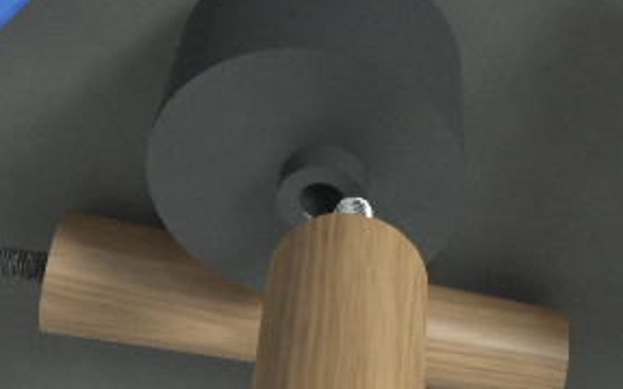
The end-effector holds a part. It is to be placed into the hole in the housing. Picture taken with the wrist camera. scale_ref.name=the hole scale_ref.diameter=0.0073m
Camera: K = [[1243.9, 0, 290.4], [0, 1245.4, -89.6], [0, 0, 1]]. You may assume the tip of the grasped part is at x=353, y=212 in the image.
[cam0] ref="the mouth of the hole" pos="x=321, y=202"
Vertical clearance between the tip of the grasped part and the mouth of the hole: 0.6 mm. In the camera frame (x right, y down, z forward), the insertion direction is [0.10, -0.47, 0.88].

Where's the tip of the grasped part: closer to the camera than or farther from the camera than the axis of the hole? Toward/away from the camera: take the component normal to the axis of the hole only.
farther
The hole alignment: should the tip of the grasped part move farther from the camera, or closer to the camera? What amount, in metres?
closer, 0.001 m
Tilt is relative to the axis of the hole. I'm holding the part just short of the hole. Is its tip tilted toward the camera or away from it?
Away from the camera.
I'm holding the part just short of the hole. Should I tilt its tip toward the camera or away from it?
Toward the camera.
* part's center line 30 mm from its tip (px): x=342, y=335
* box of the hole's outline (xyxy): [298, 184, 344, 220]
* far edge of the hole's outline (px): x=320, y=219
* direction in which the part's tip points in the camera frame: [0.10, -0.32, 0.94]
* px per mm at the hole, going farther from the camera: 4.9
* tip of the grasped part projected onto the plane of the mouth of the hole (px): x=353, y=209
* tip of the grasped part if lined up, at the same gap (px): x=321, y=204
